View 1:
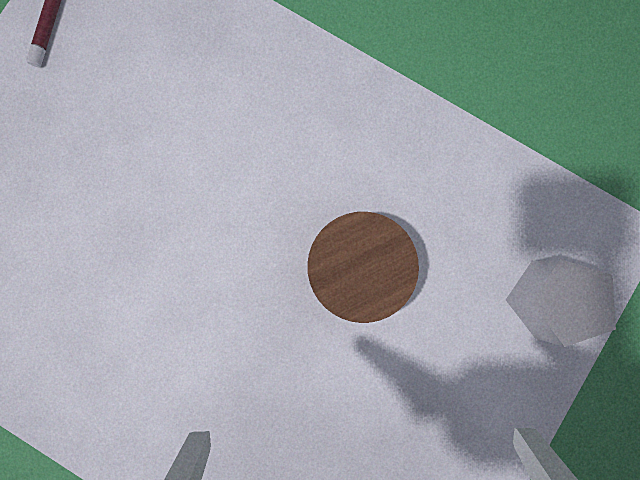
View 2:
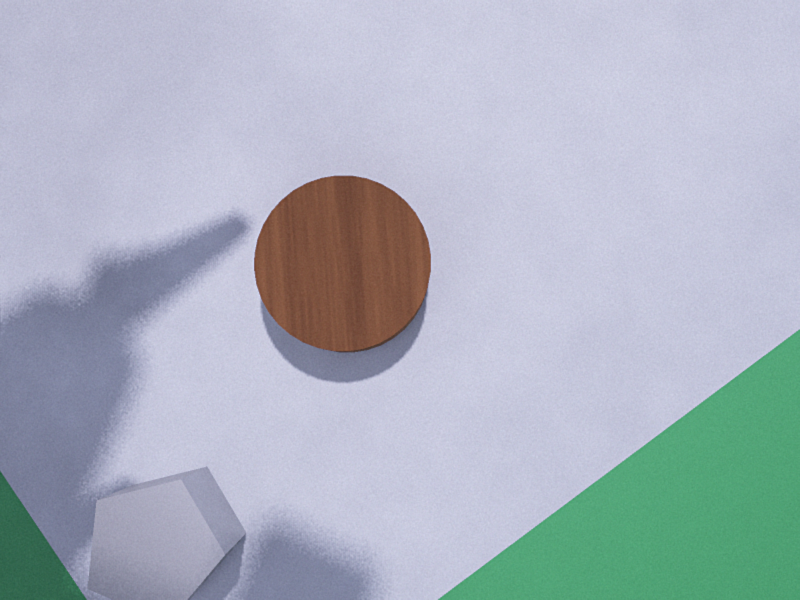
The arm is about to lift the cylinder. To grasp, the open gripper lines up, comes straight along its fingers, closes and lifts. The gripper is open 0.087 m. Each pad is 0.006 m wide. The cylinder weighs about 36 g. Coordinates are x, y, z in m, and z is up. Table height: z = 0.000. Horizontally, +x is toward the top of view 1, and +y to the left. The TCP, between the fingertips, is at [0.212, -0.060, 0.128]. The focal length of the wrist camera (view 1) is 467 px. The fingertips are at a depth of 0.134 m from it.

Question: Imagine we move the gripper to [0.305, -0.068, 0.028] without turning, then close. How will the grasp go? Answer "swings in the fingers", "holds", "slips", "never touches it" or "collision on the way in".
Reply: never touches it

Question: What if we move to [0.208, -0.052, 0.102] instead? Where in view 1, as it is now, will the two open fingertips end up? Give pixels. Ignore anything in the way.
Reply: [203, 424] and [458, 421]

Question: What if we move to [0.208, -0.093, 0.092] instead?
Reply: [324, 416] and [566, 413]

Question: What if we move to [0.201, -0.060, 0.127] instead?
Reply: [210, 476] and [514, 473]
